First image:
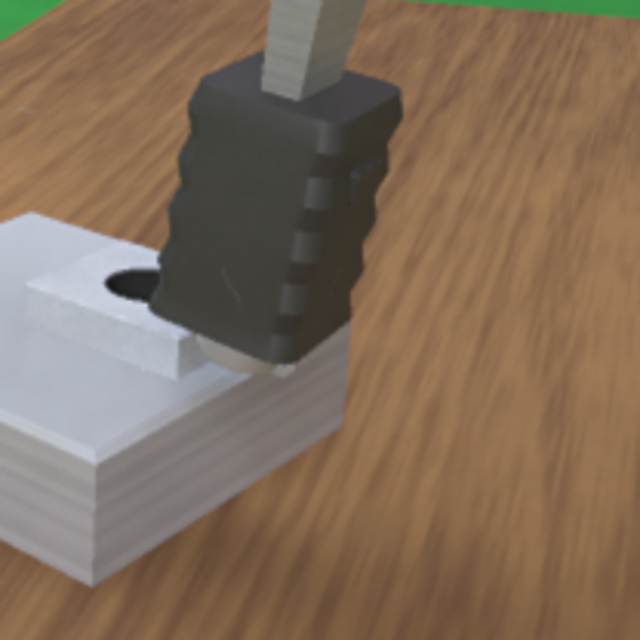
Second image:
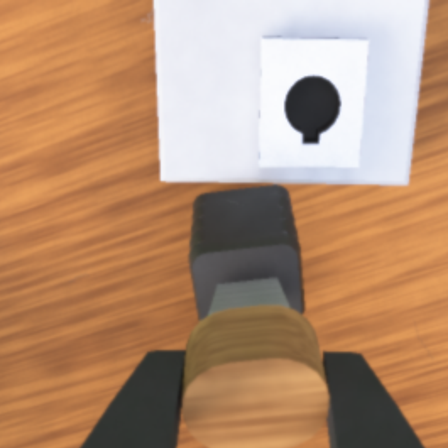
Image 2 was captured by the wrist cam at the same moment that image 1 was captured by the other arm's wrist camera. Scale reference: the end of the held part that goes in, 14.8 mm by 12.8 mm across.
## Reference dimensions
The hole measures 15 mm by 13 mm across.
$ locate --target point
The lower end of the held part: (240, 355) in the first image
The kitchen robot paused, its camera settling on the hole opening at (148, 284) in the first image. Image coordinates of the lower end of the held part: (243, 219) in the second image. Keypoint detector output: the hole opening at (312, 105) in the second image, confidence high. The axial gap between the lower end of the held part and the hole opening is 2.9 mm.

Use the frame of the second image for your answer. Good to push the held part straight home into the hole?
No. Swing the held part's rear end 2.2° left and 7.3° up in the image, pivoting on its tip. Roll it 7.3° clockwise, as seen from its rear end. Shift the held part 16.8 mm right and 27.4 mm up in the image. Then slide it straight in.
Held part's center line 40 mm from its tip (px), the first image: (300, 90)
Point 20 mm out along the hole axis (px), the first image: (153, 168)
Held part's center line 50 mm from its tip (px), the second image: (249, 312)
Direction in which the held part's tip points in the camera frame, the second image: [-0.03, -0.58, 0.81]
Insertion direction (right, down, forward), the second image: [0.01, -0.47, 0.88]
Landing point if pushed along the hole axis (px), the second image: (244, 217)
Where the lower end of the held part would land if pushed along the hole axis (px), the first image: (239, 373)
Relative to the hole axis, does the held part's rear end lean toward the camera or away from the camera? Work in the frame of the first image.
Toward
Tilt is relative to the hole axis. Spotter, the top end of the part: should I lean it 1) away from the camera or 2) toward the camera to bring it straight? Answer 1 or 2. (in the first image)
1
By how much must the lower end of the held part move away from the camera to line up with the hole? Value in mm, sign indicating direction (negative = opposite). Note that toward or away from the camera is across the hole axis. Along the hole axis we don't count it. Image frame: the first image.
29.0
